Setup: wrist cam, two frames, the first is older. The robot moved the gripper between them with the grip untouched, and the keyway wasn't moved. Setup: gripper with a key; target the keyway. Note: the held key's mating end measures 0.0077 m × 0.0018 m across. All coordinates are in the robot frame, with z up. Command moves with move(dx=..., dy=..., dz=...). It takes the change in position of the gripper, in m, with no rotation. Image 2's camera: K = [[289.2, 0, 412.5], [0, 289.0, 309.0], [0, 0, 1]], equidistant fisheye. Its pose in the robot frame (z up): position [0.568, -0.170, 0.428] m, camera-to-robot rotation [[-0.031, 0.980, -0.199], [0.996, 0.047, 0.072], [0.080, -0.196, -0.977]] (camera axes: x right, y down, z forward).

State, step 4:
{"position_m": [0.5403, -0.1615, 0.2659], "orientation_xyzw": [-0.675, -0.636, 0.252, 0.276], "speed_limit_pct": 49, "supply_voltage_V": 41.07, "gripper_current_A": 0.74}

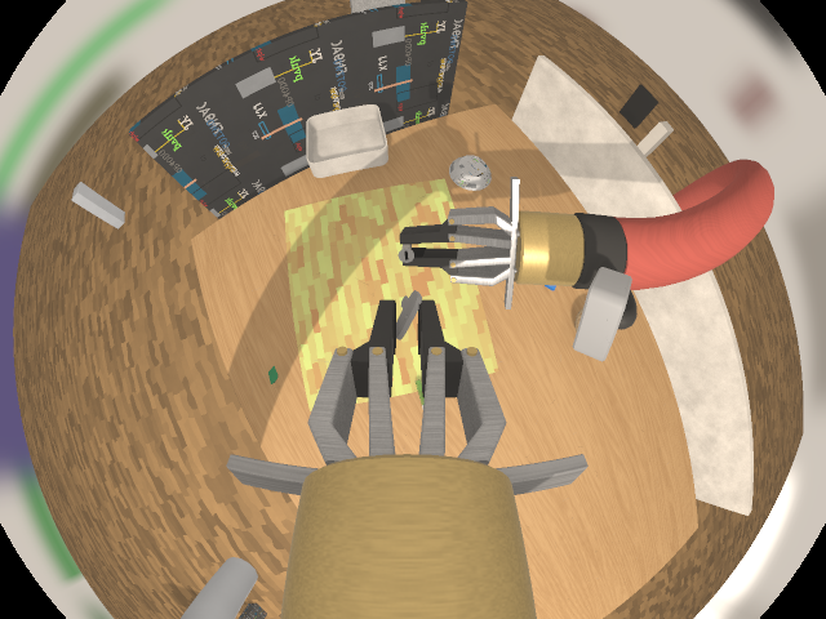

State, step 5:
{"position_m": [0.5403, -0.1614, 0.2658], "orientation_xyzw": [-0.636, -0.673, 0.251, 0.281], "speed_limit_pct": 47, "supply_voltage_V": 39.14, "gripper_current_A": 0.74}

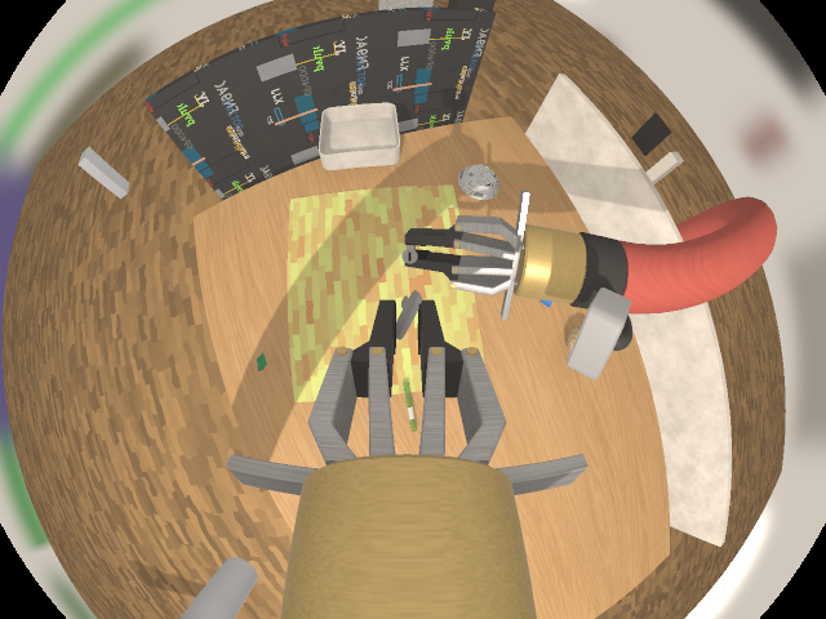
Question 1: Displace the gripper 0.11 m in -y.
move(dx=0.0000, dy=-0.1100, dz=0.0000)
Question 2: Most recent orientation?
[-0.636, -0.673, 0.251, 0.281]
